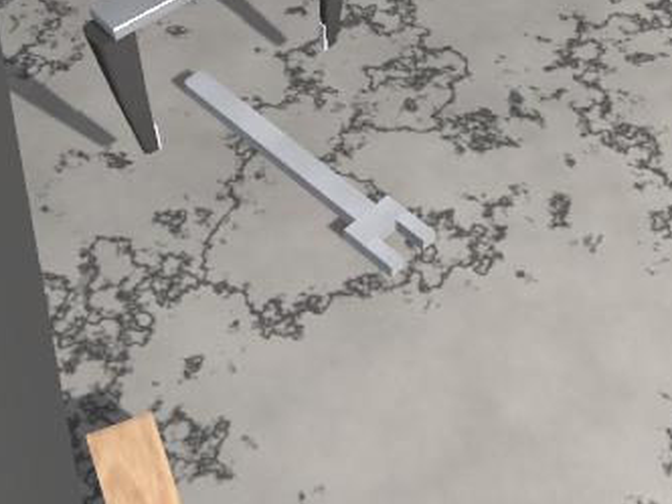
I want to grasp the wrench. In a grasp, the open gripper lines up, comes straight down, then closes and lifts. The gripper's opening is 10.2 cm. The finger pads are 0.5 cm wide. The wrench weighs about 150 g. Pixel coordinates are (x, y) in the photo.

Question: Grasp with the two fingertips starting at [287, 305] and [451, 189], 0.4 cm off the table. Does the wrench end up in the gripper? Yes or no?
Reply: Yes
